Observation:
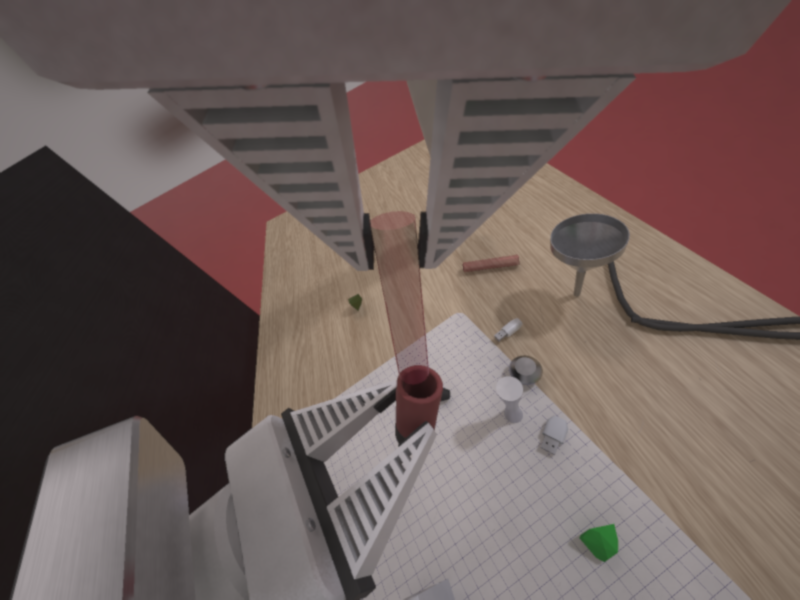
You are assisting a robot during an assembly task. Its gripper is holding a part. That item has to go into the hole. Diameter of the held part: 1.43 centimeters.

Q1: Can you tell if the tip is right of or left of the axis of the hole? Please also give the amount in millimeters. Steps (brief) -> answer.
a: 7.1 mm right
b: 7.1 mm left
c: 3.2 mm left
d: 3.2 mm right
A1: Tip at (413, 372), hole at (419, 382)
Gap along the axis ≈ 7.6 mm
Pushed straight in, it lands at (412, 382)
Its miss has a component of 6.7 px left
Scale that way ≈ 2.08 px/mm
Offset = 6.7 / 2.08 = 3.2 mm
Answer: c

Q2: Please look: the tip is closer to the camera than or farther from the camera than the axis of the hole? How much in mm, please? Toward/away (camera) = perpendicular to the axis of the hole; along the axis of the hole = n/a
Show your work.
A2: Tip at (413, 372), hole at (419, 382)
Gap along the axis ≈ 7.6 mm
Pushed straight in, it lands at (412, 382)
Its miss has a component of 1.0 px closer to the camera
Scale that way ≈ 1.71 px/mm
Offset = 1.0 / 1.71 = 0.6 mm
Answer: Closer, 0.6 mm

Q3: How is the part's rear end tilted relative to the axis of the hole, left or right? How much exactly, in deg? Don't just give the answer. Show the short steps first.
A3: Tip at (413, 372)
50 mm back along its center line: (401, 284)
If it were straight, that would be at (421, 283)
The difference has a component of 19.9 px left
At about 2.78 px/mm, that's 19.9 / 2.78 = 7.2 mm
Its rear end leans asin(7.2 / 50) = 8° that way, so its tip points right
Answer: Left, 8°
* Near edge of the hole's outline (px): (418, 397)
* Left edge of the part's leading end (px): (400, 372)
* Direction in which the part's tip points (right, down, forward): [0.13, 0.78, 0.61]
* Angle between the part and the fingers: 26°
